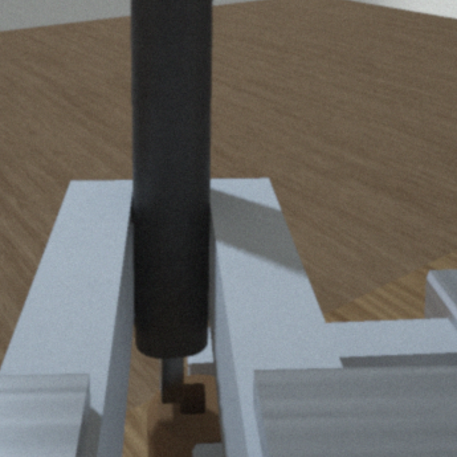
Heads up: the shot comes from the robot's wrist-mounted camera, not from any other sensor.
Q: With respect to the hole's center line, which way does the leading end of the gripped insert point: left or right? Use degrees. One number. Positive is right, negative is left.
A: -1
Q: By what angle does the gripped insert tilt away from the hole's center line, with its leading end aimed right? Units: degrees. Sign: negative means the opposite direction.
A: -1
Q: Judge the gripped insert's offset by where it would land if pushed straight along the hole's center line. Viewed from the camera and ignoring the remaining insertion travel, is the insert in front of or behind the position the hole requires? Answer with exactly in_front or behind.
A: in_front
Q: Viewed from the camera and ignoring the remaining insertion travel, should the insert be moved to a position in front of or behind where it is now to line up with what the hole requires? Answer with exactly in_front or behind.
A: behind
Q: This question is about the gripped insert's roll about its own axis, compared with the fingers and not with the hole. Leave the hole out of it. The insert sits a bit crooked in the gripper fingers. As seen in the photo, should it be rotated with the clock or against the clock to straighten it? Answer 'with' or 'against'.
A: with
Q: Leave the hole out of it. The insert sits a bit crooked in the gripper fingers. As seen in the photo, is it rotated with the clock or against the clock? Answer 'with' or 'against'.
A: against
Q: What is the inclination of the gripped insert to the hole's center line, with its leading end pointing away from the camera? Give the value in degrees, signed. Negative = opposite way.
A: 0
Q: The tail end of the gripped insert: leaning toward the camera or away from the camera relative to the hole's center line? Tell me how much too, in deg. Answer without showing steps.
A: 0 deg
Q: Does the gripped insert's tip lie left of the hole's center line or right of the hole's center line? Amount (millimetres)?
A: Left, 3 mm
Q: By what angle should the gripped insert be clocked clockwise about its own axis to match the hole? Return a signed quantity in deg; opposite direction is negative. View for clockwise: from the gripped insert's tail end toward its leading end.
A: 5
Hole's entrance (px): (192, 398)
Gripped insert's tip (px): (170, 390)
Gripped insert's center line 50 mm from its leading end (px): (171, 60)
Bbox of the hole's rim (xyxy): [178, 382, 207, 414]
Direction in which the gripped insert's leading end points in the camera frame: [-0.01, 0.98, 0.20]
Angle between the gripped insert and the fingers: 90 deg
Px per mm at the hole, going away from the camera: 4.7
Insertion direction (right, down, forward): [0.00, 0.98, 0.20]
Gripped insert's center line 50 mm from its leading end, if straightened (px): (167, 60)
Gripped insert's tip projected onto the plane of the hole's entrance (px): (170, 405)
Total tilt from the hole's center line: 1 deg
